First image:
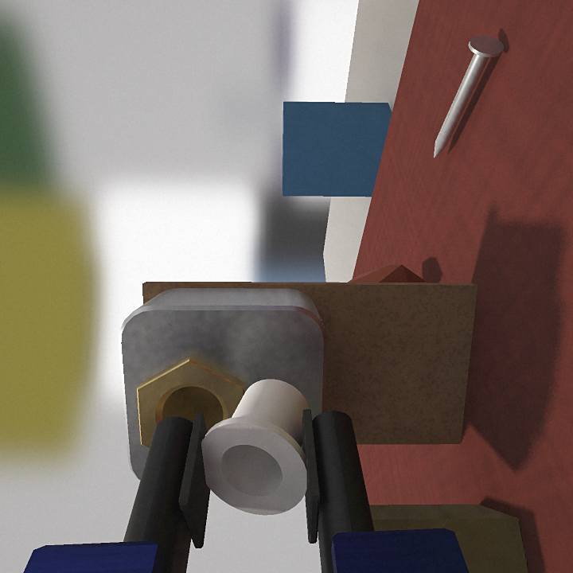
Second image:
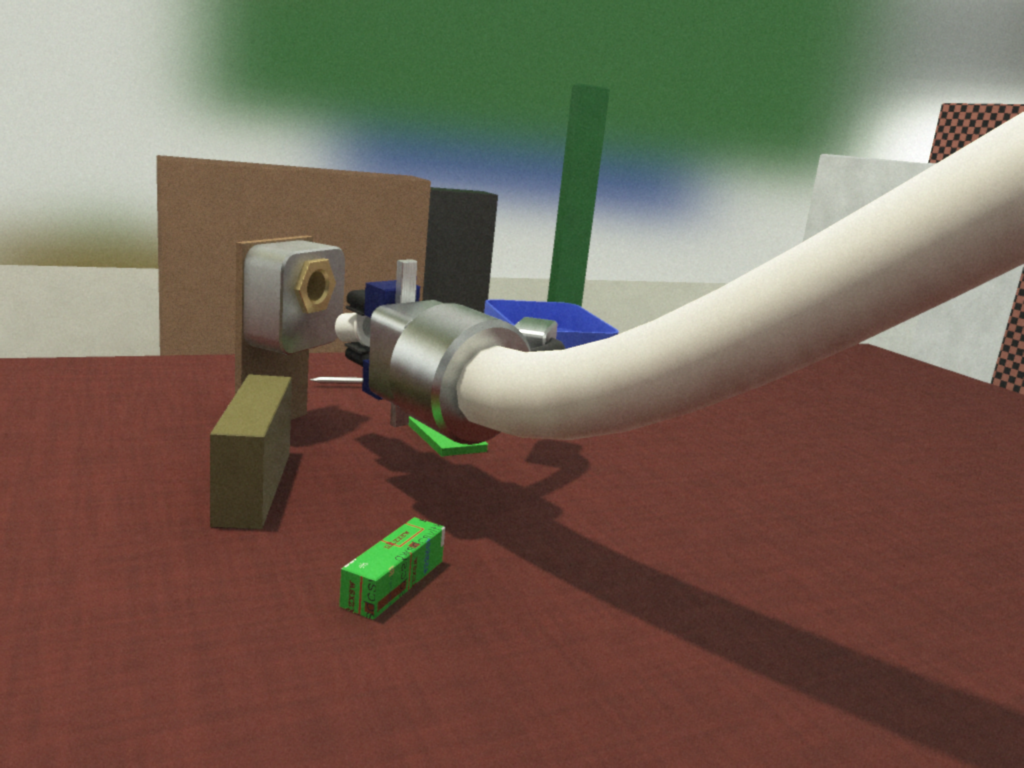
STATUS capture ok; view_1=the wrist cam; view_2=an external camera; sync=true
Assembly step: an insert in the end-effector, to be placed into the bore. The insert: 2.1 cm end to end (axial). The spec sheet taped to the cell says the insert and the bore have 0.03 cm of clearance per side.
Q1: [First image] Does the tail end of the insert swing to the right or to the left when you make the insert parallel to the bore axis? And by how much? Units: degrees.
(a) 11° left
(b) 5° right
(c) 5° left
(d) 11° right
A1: d

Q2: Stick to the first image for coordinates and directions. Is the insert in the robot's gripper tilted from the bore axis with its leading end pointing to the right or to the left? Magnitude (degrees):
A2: right, 11°

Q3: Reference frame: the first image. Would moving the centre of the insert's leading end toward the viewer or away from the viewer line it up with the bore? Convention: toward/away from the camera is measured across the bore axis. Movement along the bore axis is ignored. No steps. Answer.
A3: away

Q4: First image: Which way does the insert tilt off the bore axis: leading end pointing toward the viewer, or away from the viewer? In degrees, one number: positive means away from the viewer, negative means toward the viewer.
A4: -12

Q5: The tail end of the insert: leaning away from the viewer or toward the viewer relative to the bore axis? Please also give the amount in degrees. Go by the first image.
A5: away, 12°
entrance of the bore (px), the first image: [191, 417]
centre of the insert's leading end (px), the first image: [275, 408]
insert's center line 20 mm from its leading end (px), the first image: [252, 466]
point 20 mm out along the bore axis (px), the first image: [174, 458]
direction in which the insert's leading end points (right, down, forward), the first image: [0.22, -0.33, 0.92]
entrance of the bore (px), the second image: [318, 286]
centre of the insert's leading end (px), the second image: [345, 327]
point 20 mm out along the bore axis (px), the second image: [345, 292]
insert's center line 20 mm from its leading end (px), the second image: [368, 327]
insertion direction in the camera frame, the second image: [-0.90, -0.21, 0.37]
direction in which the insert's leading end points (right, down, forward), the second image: [-0.83, -0.01, 0.56]
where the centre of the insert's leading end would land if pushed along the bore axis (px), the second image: [327, 323]
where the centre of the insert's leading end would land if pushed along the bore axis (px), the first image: [275, 385]
